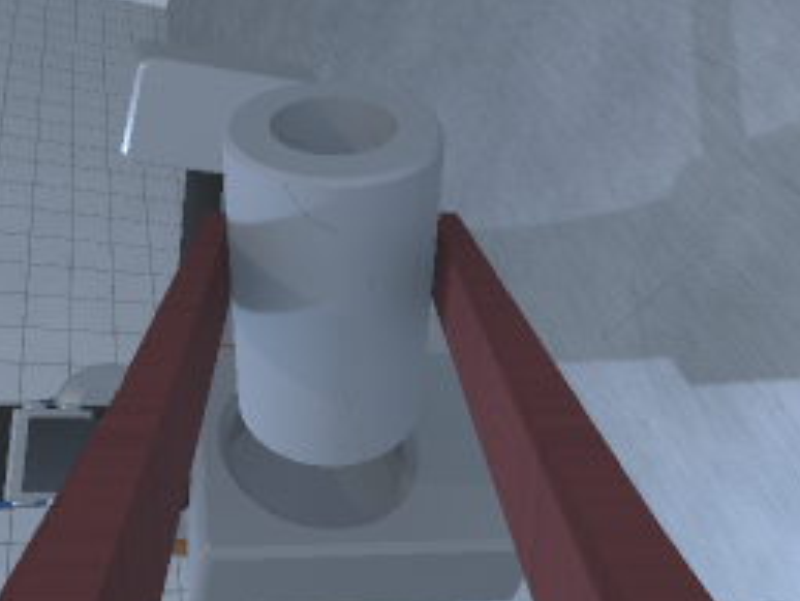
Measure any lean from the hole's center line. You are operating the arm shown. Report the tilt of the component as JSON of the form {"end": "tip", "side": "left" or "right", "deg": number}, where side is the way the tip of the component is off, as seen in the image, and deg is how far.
{"end": "tip", "side": "right", "deg": 10}
